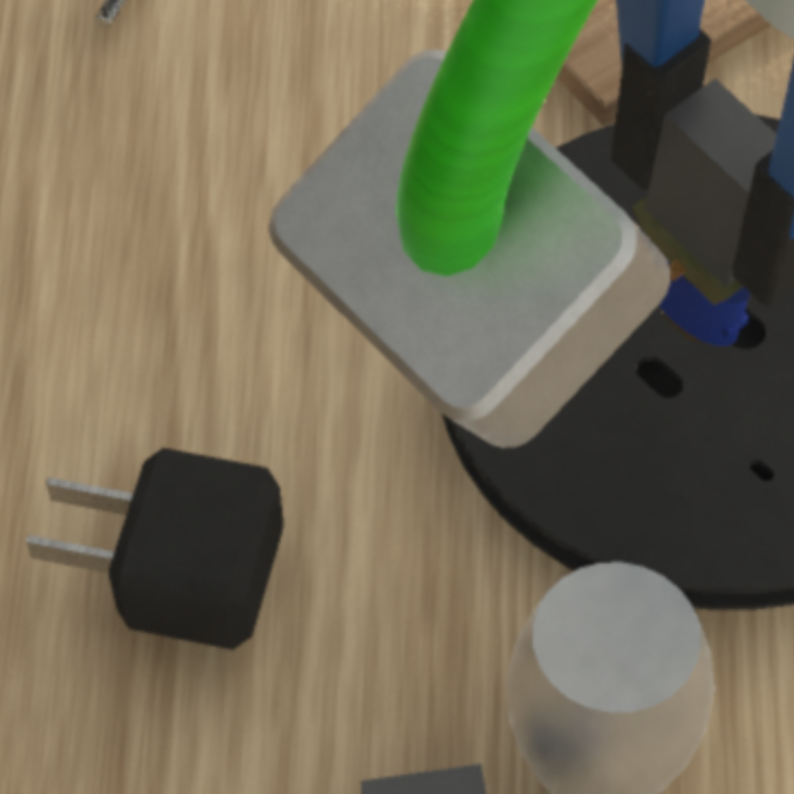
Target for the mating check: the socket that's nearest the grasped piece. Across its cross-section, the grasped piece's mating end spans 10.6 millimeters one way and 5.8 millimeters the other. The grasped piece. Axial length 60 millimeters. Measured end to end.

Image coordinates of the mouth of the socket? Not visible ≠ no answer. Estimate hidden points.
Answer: [659, 376]

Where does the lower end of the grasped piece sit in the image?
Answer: [686, 320]

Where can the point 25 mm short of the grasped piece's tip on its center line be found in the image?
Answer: [704, 249]

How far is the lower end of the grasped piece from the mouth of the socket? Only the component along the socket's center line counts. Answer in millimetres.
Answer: 16.5 mm

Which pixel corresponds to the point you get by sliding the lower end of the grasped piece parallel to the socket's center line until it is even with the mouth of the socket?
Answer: [679, 368]

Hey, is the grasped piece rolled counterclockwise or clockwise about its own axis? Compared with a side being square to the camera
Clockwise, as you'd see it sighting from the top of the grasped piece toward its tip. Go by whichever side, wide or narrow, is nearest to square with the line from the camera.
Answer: Clockwise

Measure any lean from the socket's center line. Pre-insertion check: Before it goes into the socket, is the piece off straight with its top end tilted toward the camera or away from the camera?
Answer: Its top end is tilted 2° toward the camera.

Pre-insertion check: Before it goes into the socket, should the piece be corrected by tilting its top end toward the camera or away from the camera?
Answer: Its top end should be tilted 2° away from the camera.

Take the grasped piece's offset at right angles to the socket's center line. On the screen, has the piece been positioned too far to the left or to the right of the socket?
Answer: It has been positioned too far to the right.

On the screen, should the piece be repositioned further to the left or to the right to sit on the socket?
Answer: It should be repositioned further to the left.

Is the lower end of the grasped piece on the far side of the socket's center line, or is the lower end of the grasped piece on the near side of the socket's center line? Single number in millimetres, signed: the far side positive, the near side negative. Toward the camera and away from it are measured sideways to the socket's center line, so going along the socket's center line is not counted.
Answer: 2.6

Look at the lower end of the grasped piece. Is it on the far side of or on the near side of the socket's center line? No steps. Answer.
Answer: Far side

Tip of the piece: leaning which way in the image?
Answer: Left
